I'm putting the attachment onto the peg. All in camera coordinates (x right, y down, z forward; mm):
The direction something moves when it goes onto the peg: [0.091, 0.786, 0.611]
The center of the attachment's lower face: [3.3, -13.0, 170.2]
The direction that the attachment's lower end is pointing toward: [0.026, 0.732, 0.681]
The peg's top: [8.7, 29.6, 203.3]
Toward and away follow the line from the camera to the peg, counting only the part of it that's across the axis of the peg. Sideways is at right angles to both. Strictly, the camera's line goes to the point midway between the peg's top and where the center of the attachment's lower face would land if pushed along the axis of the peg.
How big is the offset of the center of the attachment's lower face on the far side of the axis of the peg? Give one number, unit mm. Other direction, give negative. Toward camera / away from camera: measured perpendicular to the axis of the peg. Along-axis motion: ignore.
0.0
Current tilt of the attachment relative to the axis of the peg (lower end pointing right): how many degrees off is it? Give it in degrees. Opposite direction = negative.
-3.5
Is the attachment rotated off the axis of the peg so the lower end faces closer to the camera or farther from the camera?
Farther
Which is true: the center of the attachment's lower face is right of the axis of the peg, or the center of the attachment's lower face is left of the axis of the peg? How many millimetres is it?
Left, 0.4 mm
